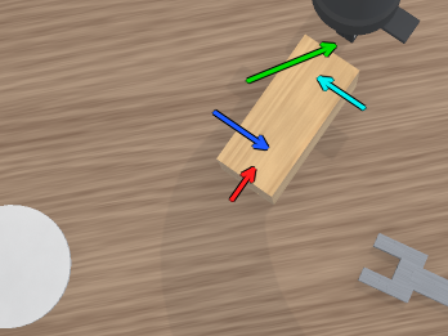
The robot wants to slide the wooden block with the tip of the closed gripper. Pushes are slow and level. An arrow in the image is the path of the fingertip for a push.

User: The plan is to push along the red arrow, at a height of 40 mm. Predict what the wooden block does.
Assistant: It slides along with almost no turn.

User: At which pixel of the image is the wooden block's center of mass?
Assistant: (289, 121)

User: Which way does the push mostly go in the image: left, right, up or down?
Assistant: up

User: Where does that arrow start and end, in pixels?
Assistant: From (232, 199) to (253, 169)
